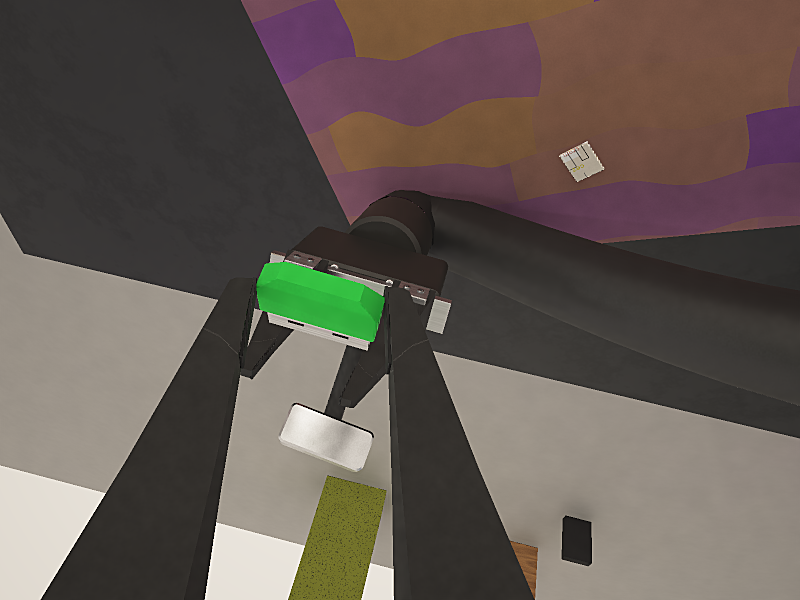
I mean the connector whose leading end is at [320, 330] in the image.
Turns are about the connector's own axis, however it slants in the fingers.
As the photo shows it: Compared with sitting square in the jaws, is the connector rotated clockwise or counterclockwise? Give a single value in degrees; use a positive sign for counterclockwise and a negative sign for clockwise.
-15
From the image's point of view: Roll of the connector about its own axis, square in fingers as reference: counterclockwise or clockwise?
Clockwise
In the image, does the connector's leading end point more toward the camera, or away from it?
Away
